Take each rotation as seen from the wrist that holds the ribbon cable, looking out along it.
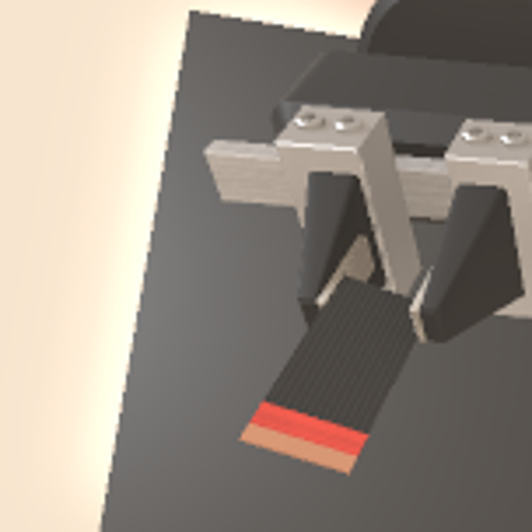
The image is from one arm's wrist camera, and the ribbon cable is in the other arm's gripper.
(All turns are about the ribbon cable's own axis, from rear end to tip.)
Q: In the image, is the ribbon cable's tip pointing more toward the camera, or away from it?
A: Toward
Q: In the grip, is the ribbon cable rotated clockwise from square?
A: No
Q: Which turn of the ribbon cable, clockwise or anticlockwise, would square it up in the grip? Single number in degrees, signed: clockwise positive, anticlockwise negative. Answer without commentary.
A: 19
